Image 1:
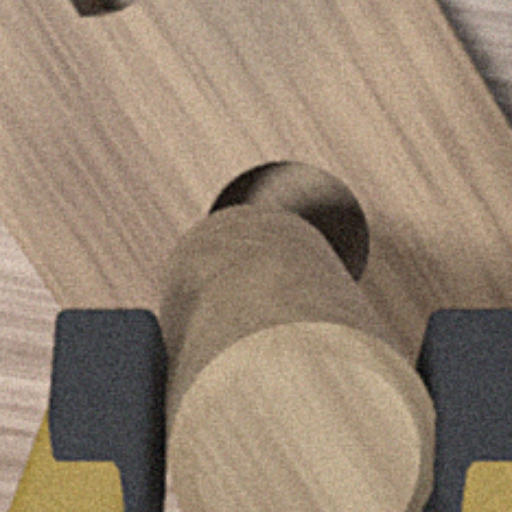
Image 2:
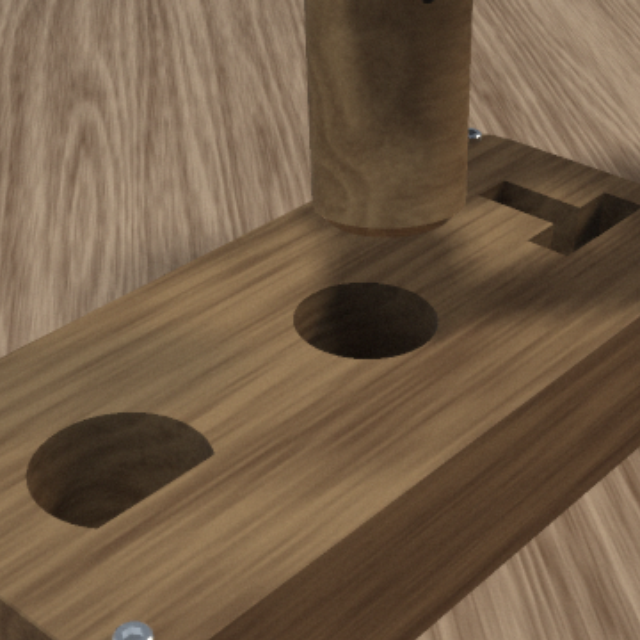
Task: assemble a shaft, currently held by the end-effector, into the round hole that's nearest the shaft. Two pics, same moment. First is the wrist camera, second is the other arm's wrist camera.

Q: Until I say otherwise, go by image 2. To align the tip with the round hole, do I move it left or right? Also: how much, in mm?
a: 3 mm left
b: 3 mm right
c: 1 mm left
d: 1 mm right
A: a

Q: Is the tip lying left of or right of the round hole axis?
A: right

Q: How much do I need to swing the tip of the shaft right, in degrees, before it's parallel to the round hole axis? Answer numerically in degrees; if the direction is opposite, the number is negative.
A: -2

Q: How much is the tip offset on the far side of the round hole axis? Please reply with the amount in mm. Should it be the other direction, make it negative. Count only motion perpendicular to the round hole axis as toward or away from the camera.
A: -3

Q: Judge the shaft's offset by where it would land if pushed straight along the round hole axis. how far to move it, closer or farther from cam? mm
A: farther, 3 mm

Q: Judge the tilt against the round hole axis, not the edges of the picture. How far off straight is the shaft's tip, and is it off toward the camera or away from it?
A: 6°, toward the camera

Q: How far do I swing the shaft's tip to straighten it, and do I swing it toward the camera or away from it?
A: 6°, away from the camera
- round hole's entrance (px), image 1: (286, 242)
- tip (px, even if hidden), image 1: (250, 290)
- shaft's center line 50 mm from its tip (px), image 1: (304, 448)
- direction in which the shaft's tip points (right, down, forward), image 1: [-0.12, -0.17, 0.98]
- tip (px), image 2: (388, 214)
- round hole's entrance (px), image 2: (365, 319)
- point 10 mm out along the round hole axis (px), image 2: (367, 259)
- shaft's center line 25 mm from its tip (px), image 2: (388, 24)
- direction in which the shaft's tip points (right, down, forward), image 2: [0.04, 0.82, 0.57]
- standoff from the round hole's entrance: 19 mm
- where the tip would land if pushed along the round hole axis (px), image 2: (383, 331)
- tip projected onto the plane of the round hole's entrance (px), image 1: (255, 253)

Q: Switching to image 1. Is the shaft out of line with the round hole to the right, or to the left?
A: left

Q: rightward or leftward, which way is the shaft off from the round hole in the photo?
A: leftward

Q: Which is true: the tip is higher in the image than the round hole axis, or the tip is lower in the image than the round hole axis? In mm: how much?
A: lower, 1 mm
